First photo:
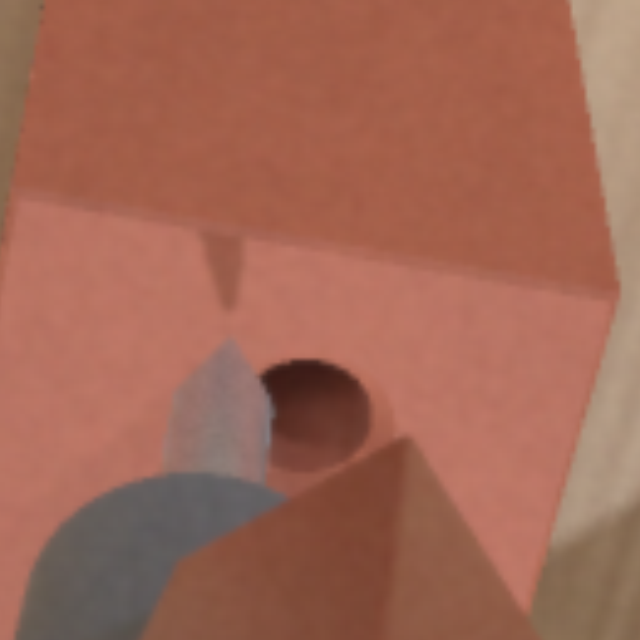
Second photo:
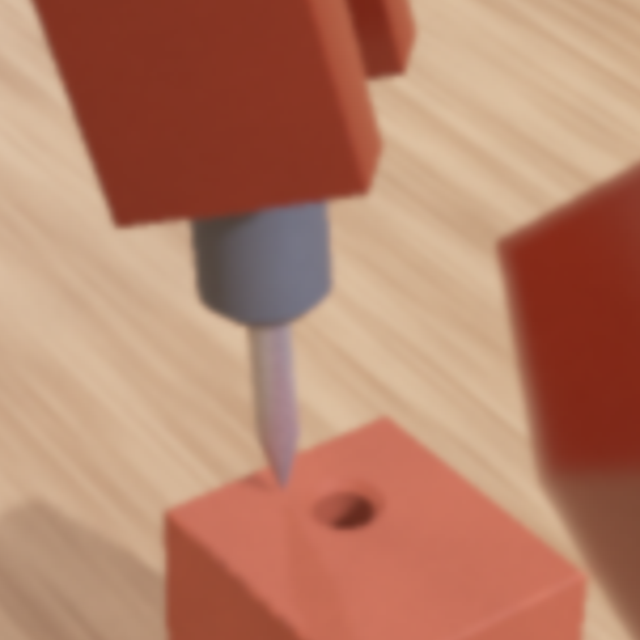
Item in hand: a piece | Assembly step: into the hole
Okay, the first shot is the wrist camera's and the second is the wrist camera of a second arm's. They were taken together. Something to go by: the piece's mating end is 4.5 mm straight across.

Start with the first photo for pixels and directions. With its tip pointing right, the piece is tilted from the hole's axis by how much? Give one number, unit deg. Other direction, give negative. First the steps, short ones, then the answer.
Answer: Tip at [229, 344]
10 mm back along its center line: [216, 447]
If it were straight, that would be at [224, 462]
The difference has a component of 7.9 px left
At about 23.46 px/mm, that's 7.9 / 23.46 = 0.3 mm
Its back end leans asin(0.3 / 10) = 2° that way, so its tip points right
=> 2
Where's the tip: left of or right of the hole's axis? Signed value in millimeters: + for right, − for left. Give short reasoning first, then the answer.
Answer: Tip at [229, 344], hole at [305, 428]
Gap along the axis ≈ 1.1 mm
Pushed straight in, it lands at [230, 332]
Its miss has a component of 77.1 px left
Scale that way ≈ 21.59 px/mm
Offset = 77.1 / 21.59 = 3.6 mm
=> -3.6
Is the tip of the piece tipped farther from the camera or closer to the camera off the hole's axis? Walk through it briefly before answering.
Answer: If it were straight, the piece would be seen about 31° from end-on
It's seen about 27° from end-on
Its back end leans 31 - 27 = 4° closer to the camera, so its tip points farther from the camera
=> farther
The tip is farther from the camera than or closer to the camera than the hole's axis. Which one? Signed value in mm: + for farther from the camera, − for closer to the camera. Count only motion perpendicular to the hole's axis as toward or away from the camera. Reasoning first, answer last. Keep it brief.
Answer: The first photo: tip at [229, 344], hole at [305, 428]
The second photo: tip at [282, 488], hole at [344, 503]
Let g be the gap along the axis, d the offset away from the first photo's camera, and s the offset to the right in the first photo
s ≈ -3.6 mm
In the first photo it looks -3.9 mm out along the axis: 0.53 g + 0.85 d + 0.02 s = -3.9
In the second photo it looks 1.4 mm out along the axis: 0.78 g - 0.42 d + 0.46 s = 1.4
Solving: g = 1.1 mm, d = -5.2 mm
=> -5.2
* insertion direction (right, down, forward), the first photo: [-0.12, -0.48, 0.87]
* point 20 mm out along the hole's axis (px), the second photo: [347, 340]
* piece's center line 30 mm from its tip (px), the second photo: [260, 233]
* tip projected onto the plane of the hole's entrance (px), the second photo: [282, 496]
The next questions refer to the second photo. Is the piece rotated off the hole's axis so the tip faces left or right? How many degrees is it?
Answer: right, 4°
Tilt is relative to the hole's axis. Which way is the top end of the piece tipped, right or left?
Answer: It's tipped left.
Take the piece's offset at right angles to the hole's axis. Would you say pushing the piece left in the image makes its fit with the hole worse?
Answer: Yes
